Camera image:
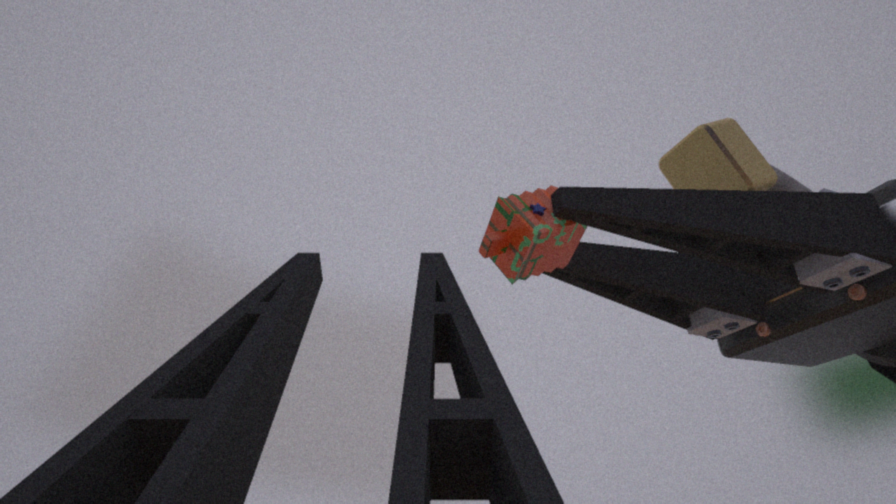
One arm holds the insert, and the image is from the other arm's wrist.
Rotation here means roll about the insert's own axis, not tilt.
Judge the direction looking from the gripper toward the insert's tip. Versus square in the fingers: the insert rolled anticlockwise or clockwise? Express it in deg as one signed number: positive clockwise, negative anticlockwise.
+19
